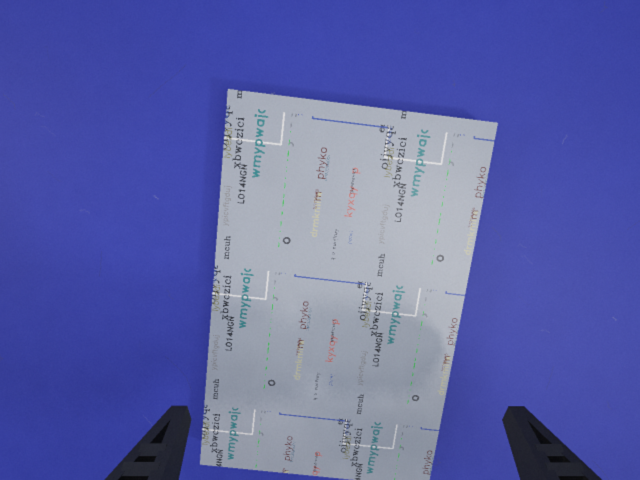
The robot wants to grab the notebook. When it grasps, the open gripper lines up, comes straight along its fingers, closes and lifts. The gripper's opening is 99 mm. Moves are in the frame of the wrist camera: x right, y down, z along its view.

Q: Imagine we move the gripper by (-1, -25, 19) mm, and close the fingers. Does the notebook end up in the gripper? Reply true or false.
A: false

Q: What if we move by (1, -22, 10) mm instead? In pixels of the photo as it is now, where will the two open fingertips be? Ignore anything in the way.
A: (200, 333) and (493, 334)

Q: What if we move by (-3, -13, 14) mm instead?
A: (192, 358) and (478, 358)
